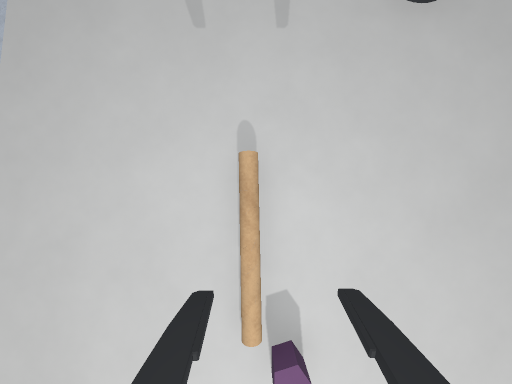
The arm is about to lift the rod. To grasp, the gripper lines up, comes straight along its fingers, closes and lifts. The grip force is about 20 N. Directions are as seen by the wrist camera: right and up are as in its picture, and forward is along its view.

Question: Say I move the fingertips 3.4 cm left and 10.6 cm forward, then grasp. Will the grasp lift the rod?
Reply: Yes

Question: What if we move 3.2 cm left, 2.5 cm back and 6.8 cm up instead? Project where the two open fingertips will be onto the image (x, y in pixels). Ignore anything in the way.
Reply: (112, 141) and (277, 140)

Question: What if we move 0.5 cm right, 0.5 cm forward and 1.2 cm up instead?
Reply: (225, 264) and (342, 263)

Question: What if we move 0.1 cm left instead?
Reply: (211, 293) and (334, 291)

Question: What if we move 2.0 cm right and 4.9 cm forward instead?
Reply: (255, 260) and (338, 259)

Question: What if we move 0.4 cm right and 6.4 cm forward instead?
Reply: (234, 253) and (309, 252)

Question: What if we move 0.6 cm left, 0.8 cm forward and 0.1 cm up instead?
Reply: (206, 283) and (319, 282)

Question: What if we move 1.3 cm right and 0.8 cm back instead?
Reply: (239, 302) and (373, 300)
